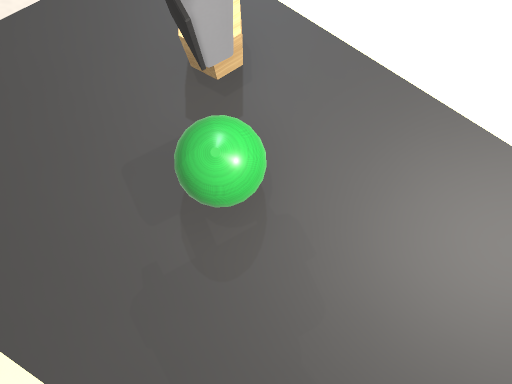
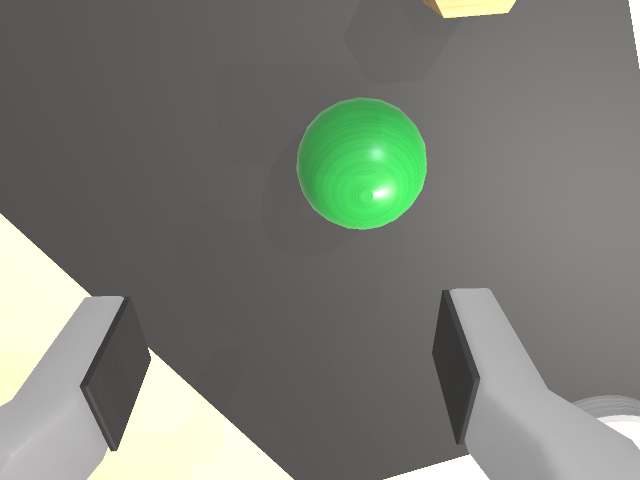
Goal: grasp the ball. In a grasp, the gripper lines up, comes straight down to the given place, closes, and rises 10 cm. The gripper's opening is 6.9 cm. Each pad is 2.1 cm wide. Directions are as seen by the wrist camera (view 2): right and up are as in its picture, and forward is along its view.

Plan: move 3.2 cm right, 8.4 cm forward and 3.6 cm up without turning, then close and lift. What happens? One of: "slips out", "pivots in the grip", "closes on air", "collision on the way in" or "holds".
slips out
